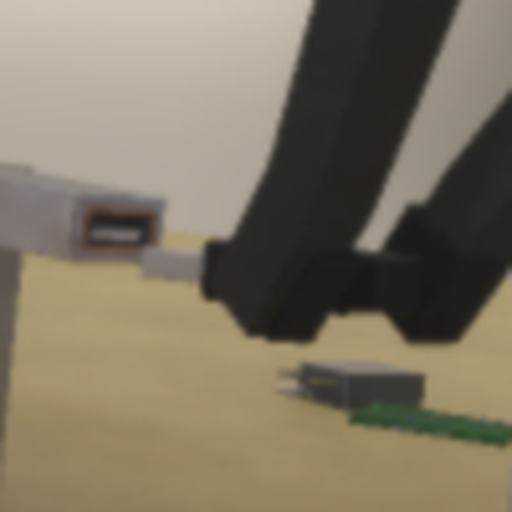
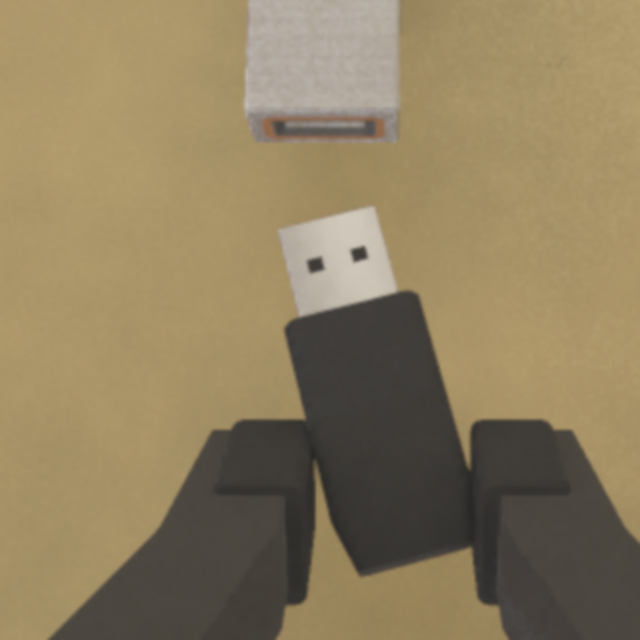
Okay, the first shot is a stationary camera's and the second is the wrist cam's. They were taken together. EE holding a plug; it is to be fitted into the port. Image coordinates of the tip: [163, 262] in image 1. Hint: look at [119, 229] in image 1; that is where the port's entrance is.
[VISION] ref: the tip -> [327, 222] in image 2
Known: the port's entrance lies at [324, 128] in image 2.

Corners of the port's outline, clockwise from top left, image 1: [89, 212], [152, 215], [148, 247], [85, 244]
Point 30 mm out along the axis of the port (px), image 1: [248, 257]
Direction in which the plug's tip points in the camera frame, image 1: [-0.76, -0.05, 0.64]
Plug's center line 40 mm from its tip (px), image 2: [413, 550]
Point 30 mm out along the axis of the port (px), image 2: [320, 374]
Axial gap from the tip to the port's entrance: 11 mm
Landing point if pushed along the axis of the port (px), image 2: [328, 138]
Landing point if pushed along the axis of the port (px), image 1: [118, 252]
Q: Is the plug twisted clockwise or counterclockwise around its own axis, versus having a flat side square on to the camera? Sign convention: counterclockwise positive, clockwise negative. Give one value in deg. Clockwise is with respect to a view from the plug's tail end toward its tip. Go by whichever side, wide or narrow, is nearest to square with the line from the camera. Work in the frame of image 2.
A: -2.0
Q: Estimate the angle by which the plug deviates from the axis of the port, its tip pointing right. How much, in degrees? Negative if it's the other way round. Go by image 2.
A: -14.6
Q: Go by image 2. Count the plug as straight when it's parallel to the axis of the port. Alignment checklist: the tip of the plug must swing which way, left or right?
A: right
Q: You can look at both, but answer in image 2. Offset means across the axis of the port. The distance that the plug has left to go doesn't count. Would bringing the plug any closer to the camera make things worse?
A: No
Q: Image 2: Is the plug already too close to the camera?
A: No
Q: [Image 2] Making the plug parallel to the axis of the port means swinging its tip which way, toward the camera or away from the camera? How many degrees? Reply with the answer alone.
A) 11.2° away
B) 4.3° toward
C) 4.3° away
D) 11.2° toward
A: B
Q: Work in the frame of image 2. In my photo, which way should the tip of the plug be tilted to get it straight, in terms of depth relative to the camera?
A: Toward the camera
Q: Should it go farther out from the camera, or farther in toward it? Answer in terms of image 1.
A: Farther in toward the camera, 1 mm.
